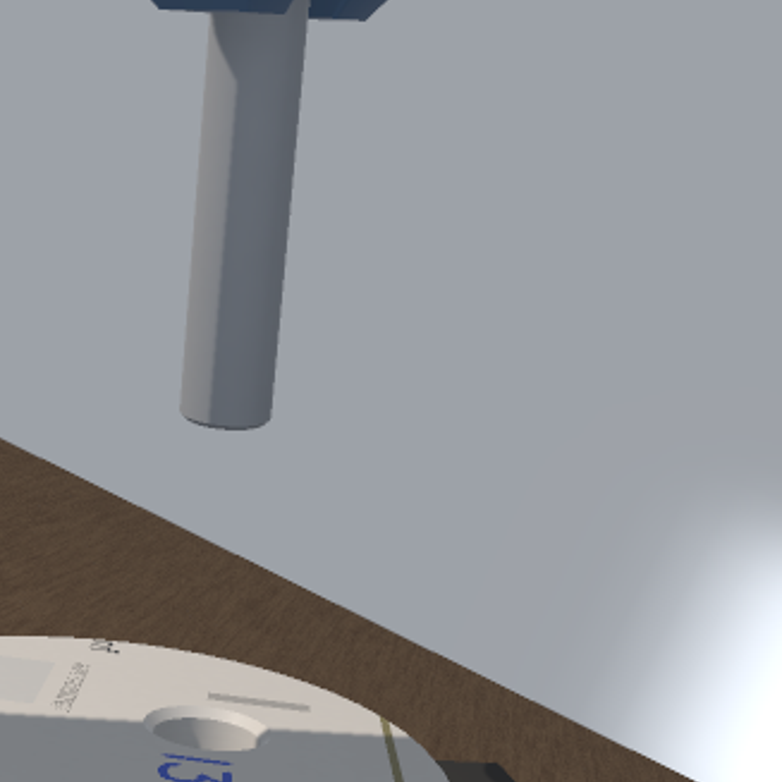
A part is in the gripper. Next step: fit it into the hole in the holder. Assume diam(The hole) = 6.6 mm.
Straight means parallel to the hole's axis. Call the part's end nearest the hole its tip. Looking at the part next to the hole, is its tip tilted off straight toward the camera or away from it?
Its tip is tilted off away from the camera.
